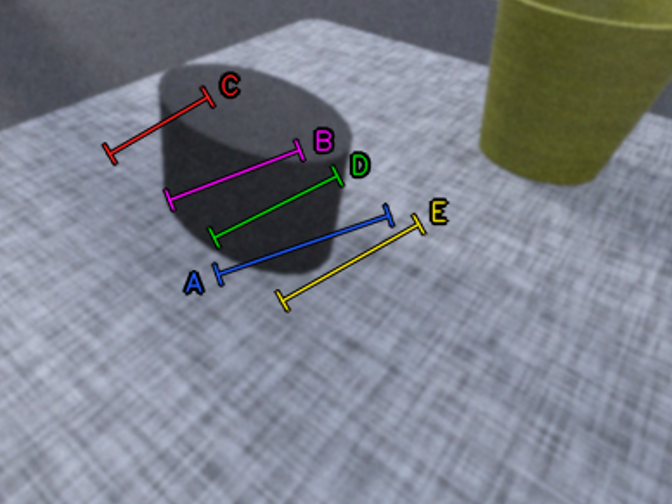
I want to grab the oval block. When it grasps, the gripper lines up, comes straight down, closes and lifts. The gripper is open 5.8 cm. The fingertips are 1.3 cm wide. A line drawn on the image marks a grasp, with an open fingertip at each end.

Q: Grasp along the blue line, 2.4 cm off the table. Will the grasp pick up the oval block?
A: No.
